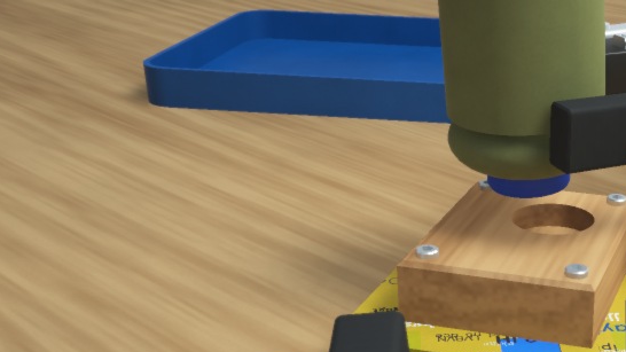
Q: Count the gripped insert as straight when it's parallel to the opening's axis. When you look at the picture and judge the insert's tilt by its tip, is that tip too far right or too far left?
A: The tip is too far right.

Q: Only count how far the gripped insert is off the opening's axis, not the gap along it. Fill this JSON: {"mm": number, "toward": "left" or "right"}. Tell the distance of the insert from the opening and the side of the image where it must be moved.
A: {"mm": 6, "toward": "right"}

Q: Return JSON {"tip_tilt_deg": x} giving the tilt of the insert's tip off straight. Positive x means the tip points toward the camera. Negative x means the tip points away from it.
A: {"tip_tilt_deg": -3}

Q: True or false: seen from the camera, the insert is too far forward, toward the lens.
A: True
